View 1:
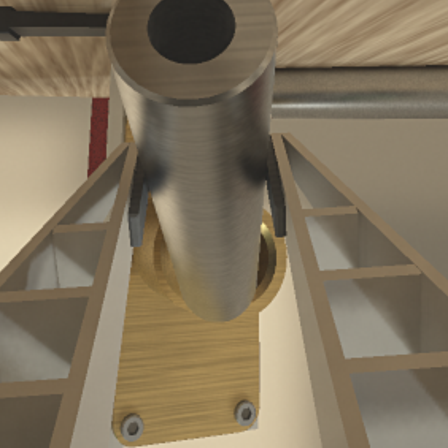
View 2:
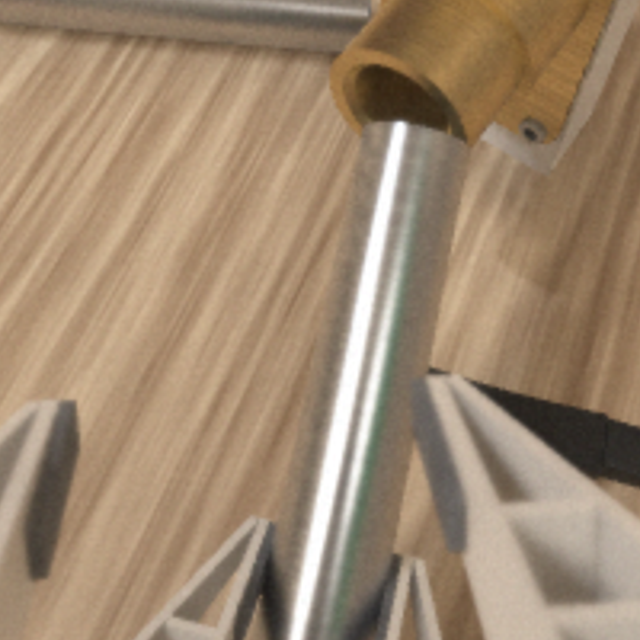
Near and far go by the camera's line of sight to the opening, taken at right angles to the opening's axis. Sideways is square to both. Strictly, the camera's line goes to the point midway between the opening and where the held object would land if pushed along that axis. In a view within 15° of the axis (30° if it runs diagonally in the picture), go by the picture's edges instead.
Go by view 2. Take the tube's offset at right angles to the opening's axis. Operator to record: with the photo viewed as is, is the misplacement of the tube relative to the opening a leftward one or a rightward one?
Rightward

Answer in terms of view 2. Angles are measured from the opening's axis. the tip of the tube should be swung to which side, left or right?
right

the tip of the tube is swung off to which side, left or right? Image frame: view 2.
left

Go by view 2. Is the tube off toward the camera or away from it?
toward

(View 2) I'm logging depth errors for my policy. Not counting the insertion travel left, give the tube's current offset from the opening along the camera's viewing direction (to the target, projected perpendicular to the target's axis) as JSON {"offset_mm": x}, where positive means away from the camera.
{"offset_mm": -5.9}

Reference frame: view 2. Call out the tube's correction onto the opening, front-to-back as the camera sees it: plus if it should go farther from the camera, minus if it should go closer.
+5.9 mm

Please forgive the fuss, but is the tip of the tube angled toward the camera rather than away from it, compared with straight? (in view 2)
Yes

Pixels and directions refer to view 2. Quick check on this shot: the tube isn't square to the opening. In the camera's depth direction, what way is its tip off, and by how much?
Toward the camera, 16°

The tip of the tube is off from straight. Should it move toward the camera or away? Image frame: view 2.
away
